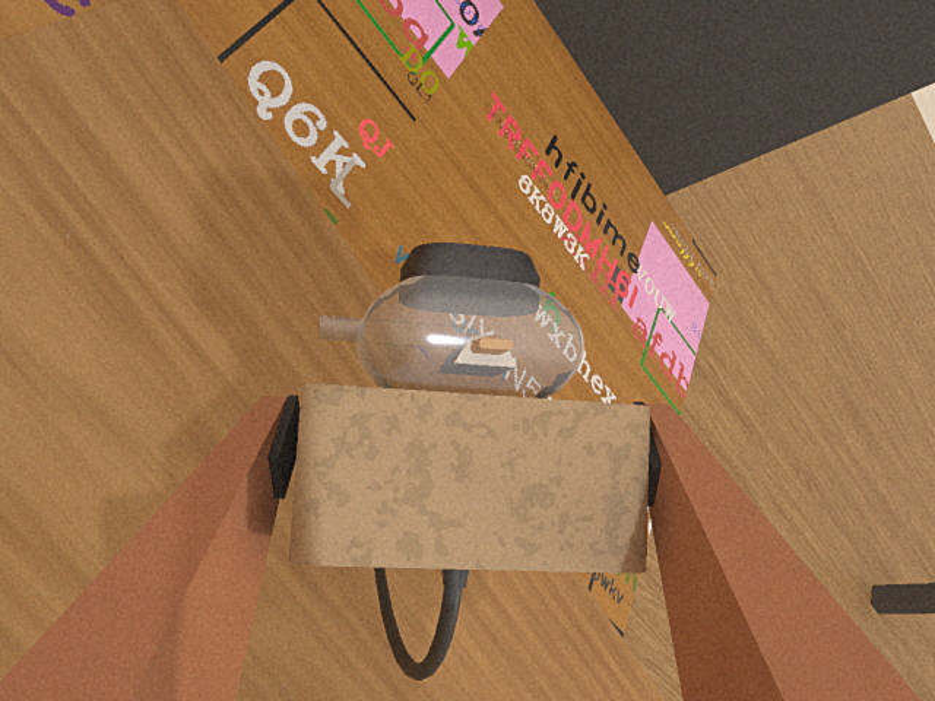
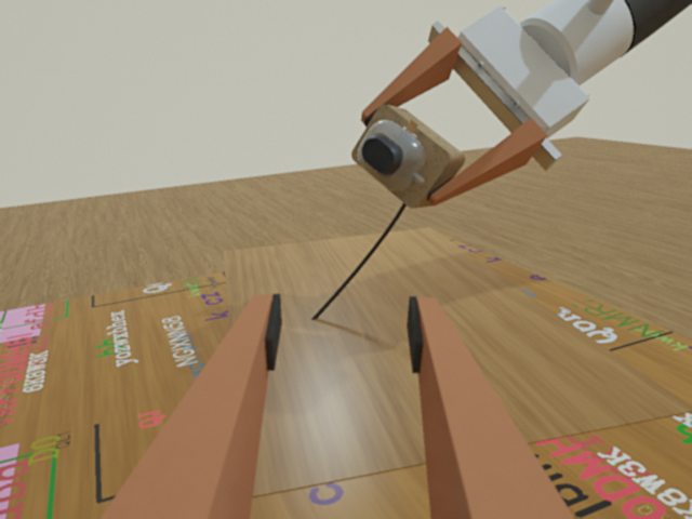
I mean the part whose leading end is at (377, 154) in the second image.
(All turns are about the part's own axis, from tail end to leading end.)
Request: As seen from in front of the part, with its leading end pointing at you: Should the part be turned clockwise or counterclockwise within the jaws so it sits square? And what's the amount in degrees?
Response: clockwise, 11 degrees
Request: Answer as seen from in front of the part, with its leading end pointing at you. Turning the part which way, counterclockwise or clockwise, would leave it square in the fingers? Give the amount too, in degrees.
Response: clockwise, 11 degrees
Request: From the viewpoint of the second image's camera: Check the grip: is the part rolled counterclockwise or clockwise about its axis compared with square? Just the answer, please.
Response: counterclockwise
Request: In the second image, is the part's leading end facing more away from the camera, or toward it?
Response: toward
